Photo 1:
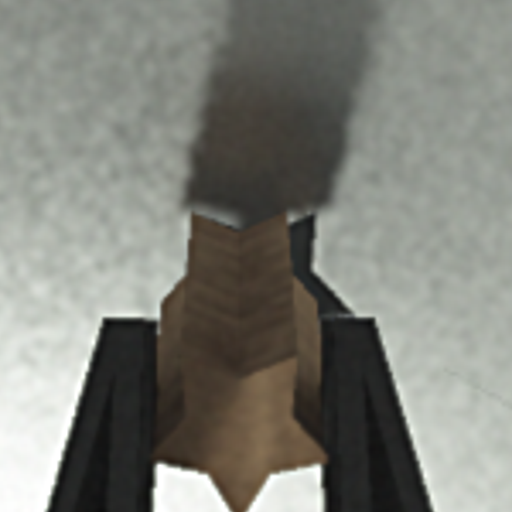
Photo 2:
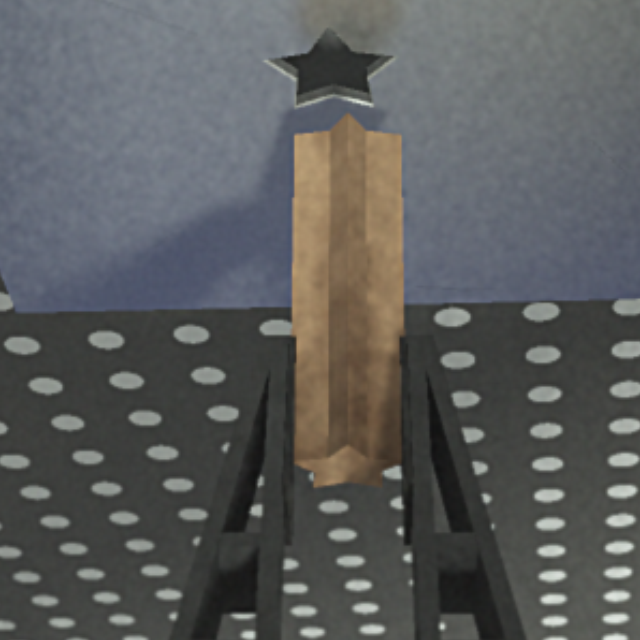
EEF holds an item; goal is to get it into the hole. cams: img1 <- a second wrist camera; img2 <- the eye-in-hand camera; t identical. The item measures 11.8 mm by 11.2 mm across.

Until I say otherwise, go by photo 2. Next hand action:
Swing the item's rear end 3° towards the camera, pivoting on its tip. Turn it 2° counterclockwise, as seen from its rear end. Move the item 1.8 mm left and 3.4 mm towards the camera. Then push it straight in.

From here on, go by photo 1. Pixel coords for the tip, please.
[238, 275]

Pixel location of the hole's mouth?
[261, 289]

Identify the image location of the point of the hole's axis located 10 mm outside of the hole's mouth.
[262, 328]

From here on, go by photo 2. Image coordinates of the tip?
[347, 144]

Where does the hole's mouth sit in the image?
[331, 72]

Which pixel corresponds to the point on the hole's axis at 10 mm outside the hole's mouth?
[331, 145]

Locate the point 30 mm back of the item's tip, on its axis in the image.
[347, 386]

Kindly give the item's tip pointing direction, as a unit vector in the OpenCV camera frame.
[0.00, -0.90, 0.44]

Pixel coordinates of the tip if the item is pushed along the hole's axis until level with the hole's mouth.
[347, 91]

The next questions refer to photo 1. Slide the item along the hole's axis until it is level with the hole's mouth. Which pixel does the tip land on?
[239, 248]

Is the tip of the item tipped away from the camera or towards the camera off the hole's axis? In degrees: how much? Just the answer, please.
Away, 3°

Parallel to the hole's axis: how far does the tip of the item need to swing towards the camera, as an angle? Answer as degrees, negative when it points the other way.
3
